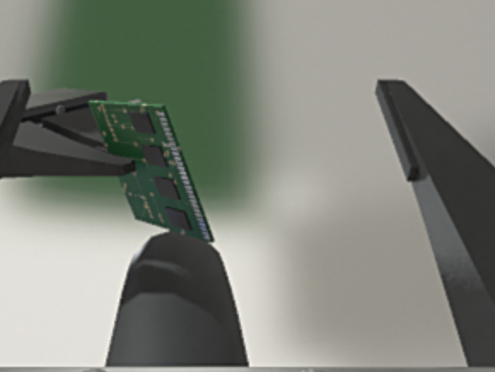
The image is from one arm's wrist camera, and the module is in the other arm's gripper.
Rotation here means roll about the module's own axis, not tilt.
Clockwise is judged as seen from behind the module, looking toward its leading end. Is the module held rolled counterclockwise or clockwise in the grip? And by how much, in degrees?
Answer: clockwise, 13.9 degrees
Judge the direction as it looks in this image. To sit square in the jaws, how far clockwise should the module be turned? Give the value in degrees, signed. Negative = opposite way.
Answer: 13.9
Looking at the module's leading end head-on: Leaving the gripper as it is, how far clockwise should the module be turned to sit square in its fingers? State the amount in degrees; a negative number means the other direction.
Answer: 13.9
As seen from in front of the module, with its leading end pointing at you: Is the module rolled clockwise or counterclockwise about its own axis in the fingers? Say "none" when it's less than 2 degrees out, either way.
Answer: counterclockwise
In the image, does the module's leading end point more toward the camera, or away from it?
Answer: toward
